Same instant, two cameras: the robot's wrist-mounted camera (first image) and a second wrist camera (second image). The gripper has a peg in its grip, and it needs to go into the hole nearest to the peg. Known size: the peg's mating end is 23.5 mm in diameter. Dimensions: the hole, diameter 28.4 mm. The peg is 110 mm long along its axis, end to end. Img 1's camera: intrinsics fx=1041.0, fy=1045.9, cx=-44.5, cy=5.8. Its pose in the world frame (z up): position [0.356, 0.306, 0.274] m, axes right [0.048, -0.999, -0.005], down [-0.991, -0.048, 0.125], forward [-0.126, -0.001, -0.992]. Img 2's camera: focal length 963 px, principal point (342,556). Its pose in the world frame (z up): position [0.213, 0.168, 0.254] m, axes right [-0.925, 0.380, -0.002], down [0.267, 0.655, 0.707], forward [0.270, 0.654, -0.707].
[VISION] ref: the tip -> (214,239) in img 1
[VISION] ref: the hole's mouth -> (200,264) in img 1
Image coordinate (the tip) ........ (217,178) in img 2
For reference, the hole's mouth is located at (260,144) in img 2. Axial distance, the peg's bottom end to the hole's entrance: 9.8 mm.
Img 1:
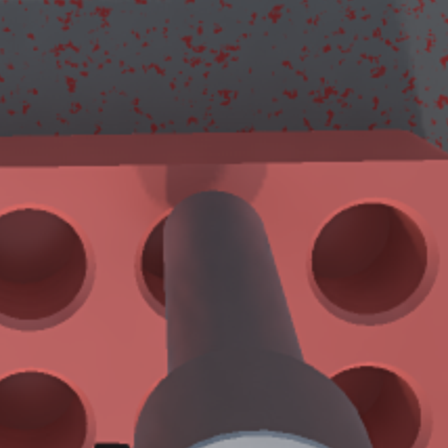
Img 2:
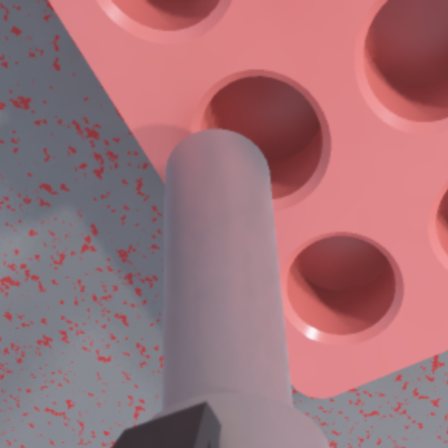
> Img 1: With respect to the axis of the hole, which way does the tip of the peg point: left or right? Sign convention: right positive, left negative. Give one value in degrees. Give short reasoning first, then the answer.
Tip at (214,239)
50 mm back along its center line: (230,339)
If it were straight, that would be at (279,332)
The difference has a component of 47.0 px left
At about 5.38 px/mm, that's 47.0 / 5.38 = 8.7 mm
Its tail end leans asin(8.7 / 50) = 10° that way, so its tip points right
Answer: 10

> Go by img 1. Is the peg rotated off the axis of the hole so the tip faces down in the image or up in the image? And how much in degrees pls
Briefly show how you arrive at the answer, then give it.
Tip at (214,239)
50 mm back along its center line: (230,339)
If it were straight, that would be at (279,332)
The difference has a component of 8.6 px down in the image
At about 5.15 px/mm, that's 8.6 / 5.15 = 1.7 mm
Its tail end leans asin(1.7 / 50) = 2° that way, so its tip points up in the image
Answer: Up, 2°

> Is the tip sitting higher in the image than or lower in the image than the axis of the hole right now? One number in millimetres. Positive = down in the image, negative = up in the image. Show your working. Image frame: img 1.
Tip at (214,239), hole at (200,264)
Gap along the axis ≈ 9.8 mm
Pushed straight in, it lands at (204,225)
Its miss has a component of 39.8 px up in the image
Scale that way ≈ 3.98 px/mm
Offset = 39.8 / 3.98 = 10.0 mm
Answer: -10.0
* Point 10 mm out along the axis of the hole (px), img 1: (210,280)
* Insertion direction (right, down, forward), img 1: [0.01, -0.13, 0.99]
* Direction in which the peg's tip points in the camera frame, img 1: [0.18, -0.16, 0.97]
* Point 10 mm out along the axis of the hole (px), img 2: (258,162)
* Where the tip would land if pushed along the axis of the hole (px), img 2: (221,160)

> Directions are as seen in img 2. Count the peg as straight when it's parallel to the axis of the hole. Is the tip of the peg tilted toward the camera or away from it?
toward

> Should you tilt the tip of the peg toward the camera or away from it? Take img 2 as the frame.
away
